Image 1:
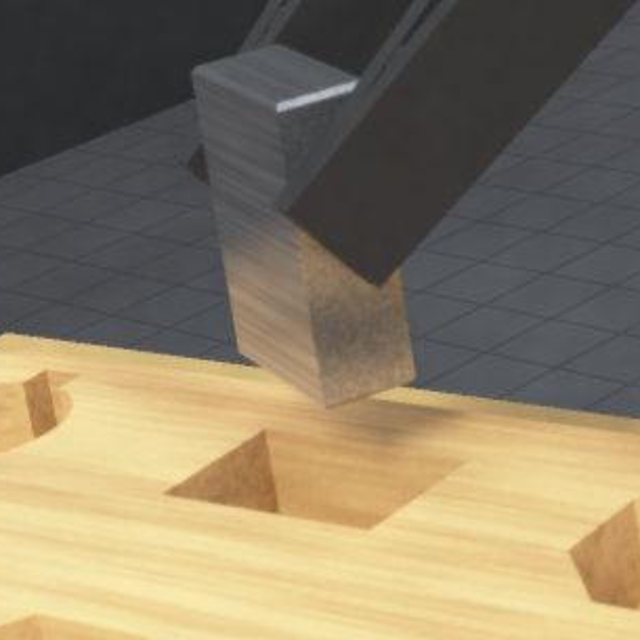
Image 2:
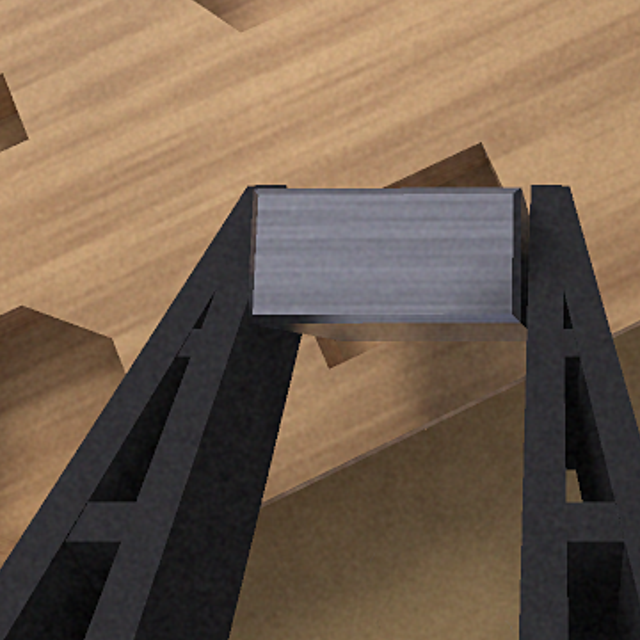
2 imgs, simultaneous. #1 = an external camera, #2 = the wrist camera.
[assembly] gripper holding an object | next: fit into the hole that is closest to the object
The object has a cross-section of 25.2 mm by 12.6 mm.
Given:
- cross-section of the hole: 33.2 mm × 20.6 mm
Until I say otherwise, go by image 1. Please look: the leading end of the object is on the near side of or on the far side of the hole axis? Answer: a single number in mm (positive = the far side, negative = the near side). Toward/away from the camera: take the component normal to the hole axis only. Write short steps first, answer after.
Image 1: tip at (326, 370), hole at (314, 477)
Image 2: tip at (443, 293), hole at (406, 253)
Let g be the gap along the axis, d the offset away from image 1's camera, and s the offset to the right in image 1
s ≈ 3.8 mm
In image 1 it looks 12.9 mm out along the axis: 0.92 g + 0.39 d = 12.9
In image 2 it looks -7.1 mm out along the axis: 0.21 g - 0.93 d - 0.31 s = -7.1
Solving: g = 10.3 mm, d = 8.7 mm
So: +8.7

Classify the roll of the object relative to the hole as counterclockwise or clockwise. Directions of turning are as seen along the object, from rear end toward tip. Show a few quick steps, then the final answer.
Across its tip, its midline runs from (286, 383) to (365, 357)
Matched to the hole, that would run from (299, 387) to (353, 353)
So it's rolled about 26° clockwise
So: Clockwise

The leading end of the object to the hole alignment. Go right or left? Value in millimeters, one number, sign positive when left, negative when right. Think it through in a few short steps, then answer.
Tip at (326, 370), hole at (314, 477)
Gap along the axis ≈ 10.3 mm
Pushed straight in, it lands at (339, 445)
Its miss has a component of 30.3 px right
Scale that way ≈ 7.99 px/mm
Offset = 30.3 / 7.99 = 3.8 mm
So: +3.8

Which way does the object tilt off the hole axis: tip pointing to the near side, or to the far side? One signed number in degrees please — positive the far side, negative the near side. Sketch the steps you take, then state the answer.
Tip at (326, 370)
30 mm back along its center line: (289, 144)
If it were straight, that would be at (286, 143)
The difference has a component of 0.8 px to the near side
At about 2.33 px/mm, that's 0.8 / 2.33 = 0.3 mm
Its rear end leans asin(0.3 / 30) = 1° that way, so its tip points to the far side
So: +1

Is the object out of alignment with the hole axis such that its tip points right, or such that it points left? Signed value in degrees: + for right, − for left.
-1
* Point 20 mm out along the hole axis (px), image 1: (287, 327)
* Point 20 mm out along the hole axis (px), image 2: (380, 230)
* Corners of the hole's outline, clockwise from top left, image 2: (272, 239), (481, 141), (541, 268), (329, 369)
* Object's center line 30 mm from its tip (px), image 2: (401, 265)
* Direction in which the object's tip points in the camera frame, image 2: [0.03, 0.16, 0.99]
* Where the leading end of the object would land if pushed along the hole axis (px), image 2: (452, 300)
